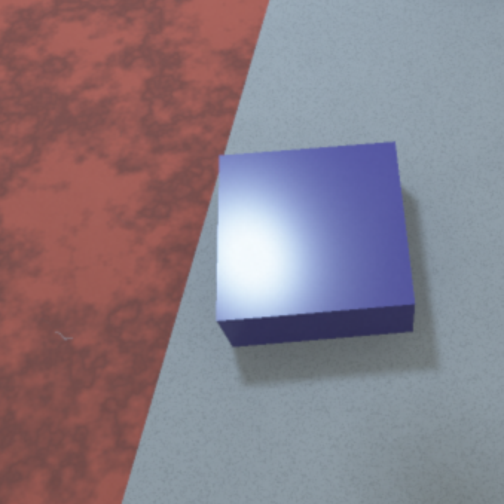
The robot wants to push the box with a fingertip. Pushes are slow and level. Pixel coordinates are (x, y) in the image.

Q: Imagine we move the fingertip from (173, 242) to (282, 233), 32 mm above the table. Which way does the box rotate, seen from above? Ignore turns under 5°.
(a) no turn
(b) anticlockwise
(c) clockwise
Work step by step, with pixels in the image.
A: In the image, it goes mostly right.
The center of mass is at (315, 242). Projected to the push's height, it's at (312, 231).
The push's line passes through the center of mass.
Pushing right, through the center of mass, slides it with almost no turn.
Answer: a
